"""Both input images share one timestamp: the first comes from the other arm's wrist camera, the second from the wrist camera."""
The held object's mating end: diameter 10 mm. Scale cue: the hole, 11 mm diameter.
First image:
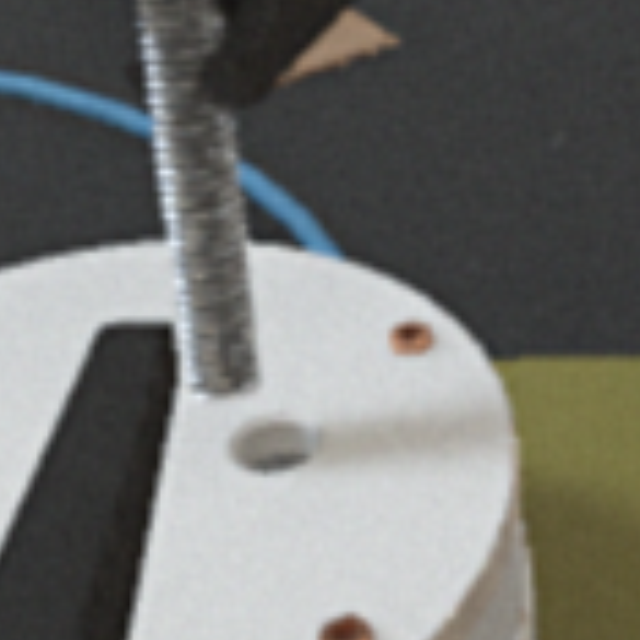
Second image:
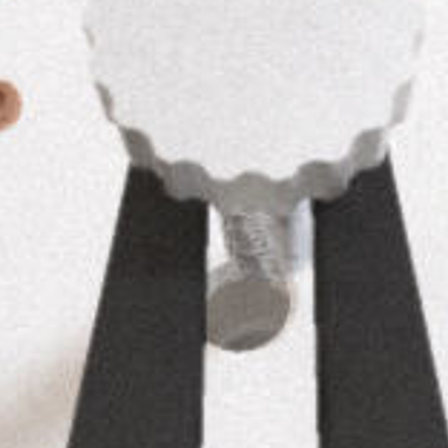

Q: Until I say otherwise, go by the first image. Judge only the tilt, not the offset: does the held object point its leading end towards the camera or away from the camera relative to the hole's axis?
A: Towards
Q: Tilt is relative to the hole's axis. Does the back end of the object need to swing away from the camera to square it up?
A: No
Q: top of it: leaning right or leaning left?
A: right
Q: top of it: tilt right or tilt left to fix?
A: left
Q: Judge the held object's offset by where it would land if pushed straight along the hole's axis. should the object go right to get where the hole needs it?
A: yes
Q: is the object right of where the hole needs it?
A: no
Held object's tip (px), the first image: (224, 387)
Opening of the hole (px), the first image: (274, 442)
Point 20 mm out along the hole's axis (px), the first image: (250, 320)
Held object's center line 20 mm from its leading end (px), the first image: (207, 244)
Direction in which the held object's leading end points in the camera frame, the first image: [0.04, 0.93, 0.36]
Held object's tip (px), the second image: (270, 241)
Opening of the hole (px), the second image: (239, 301)
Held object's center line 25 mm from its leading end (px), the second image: (265, 176)
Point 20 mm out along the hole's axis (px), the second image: (218, 225)
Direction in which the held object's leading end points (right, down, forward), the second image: [0.01, 0.39, 0.92]
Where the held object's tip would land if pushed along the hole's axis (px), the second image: (278, 278)
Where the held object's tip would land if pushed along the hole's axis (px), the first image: (237, 445)
